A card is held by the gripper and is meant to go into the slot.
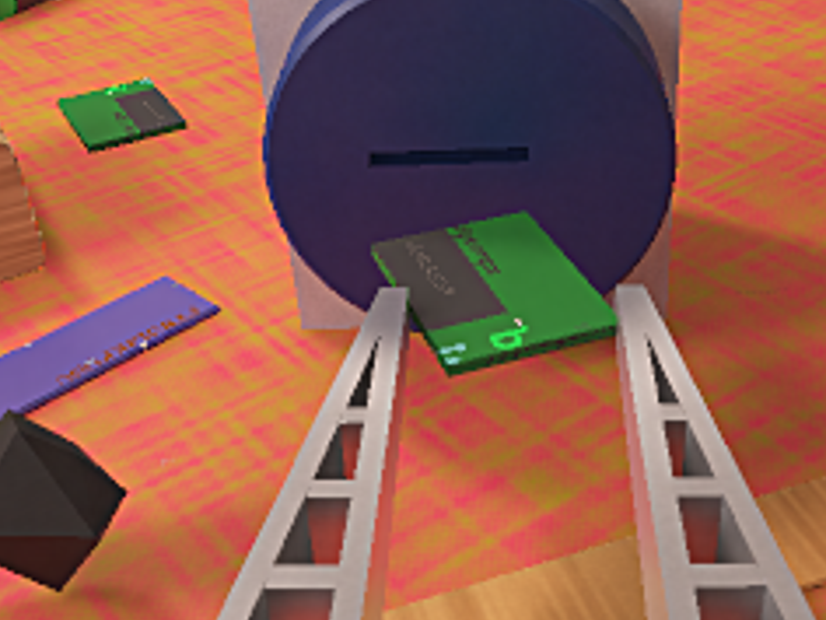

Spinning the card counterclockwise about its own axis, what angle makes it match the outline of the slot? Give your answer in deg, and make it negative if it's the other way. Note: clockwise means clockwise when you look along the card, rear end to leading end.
2

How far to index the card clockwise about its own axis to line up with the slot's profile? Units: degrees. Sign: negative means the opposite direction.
-2
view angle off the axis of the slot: 27 degrees
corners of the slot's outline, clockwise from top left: (368, 152), (529, 147), (529, 161), (369, 167)
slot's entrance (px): (449, 157)
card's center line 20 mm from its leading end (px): (501, 301)

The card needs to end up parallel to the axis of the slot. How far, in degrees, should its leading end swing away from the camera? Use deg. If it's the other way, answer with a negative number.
-3

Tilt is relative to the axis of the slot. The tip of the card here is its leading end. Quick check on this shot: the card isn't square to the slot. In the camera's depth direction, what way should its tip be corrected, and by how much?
Toward the camera, 3°
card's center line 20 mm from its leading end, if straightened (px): (444, 308)
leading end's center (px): (450, 232)
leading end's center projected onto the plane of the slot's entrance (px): (453, 194)

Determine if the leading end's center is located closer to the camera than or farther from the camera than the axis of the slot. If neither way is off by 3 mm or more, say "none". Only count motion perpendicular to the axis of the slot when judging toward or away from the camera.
farther
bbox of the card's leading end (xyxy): [371, 210, 525, 255]

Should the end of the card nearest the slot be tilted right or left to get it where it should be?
right
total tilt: 22 degrees
